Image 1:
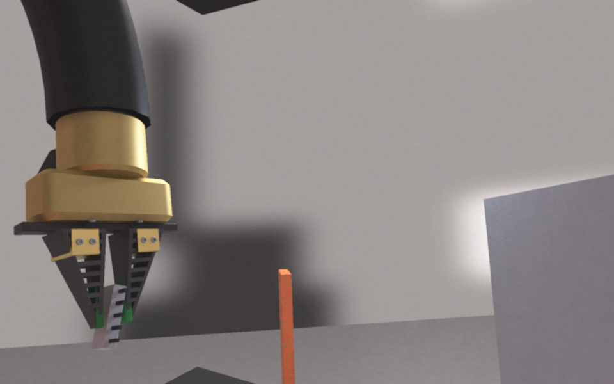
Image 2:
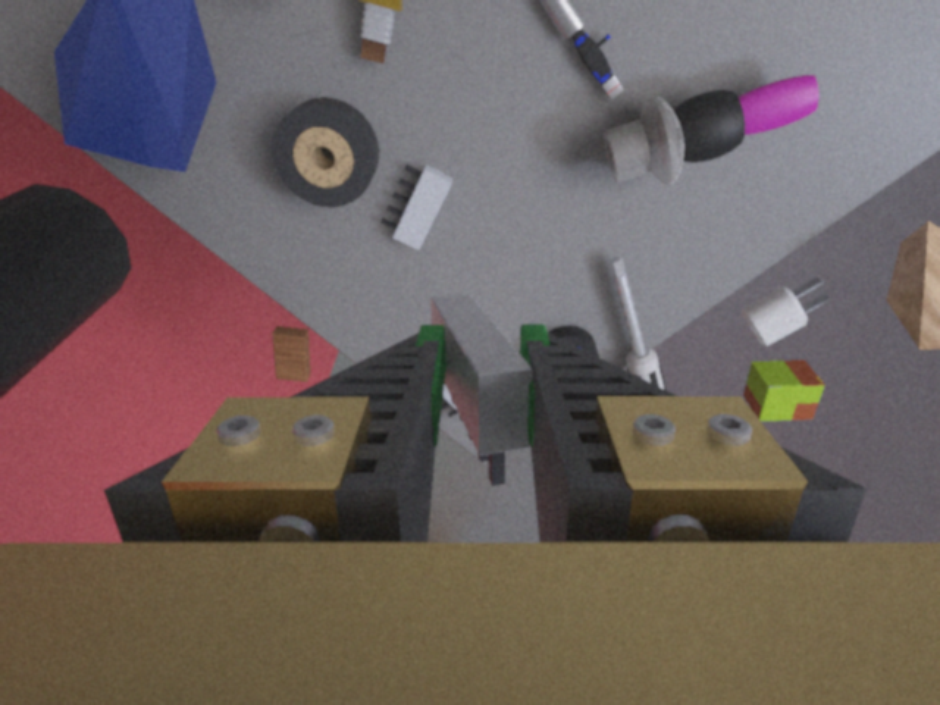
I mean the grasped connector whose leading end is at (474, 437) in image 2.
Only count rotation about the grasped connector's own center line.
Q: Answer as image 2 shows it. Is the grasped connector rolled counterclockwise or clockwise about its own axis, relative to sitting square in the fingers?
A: counterclockwise
